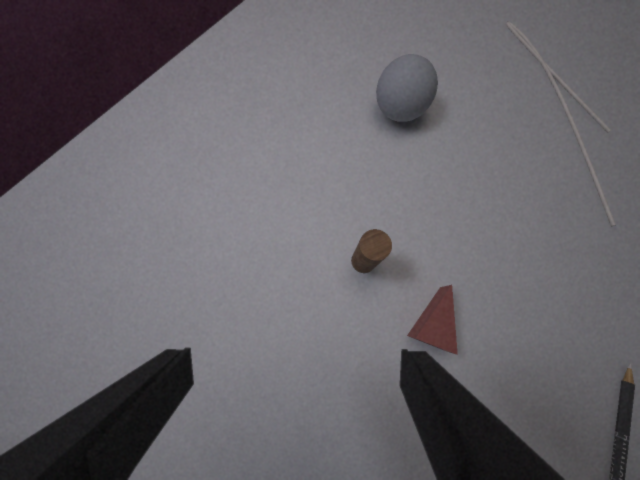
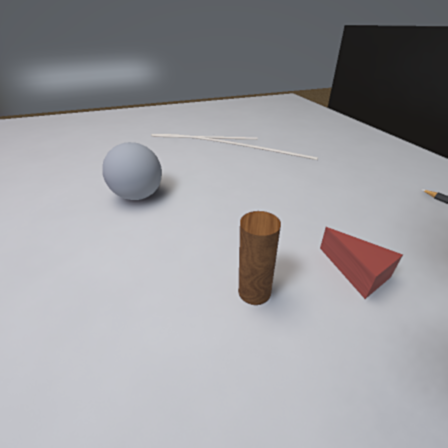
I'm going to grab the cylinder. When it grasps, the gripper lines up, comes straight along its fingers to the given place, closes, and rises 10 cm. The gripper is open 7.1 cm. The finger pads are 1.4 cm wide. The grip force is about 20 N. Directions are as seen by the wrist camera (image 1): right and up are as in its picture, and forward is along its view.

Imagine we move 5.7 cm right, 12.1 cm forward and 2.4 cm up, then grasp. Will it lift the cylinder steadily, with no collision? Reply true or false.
false

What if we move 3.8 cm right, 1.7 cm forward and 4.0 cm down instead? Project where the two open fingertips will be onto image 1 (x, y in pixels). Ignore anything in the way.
[305, 441] and [480, 443]

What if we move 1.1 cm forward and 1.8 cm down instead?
[207, 397] and [390, 399]

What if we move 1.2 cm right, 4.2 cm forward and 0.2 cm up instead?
[257, 321] and [398, 322]
